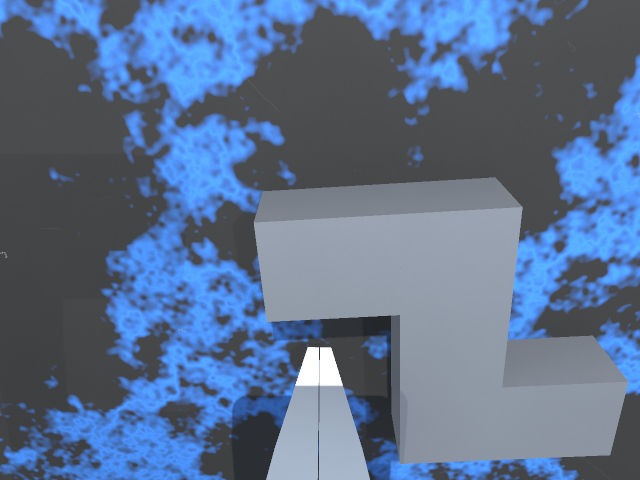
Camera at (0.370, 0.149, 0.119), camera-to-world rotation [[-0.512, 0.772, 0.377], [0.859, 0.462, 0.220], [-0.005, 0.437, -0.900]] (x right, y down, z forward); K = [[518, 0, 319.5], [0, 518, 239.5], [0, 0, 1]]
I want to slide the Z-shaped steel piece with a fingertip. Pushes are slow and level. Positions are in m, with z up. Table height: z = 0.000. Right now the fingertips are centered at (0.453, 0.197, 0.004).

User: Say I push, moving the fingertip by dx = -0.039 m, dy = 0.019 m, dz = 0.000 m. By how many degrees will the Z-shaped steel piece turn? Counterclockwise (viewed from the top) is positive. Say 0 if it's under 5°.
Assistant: 0
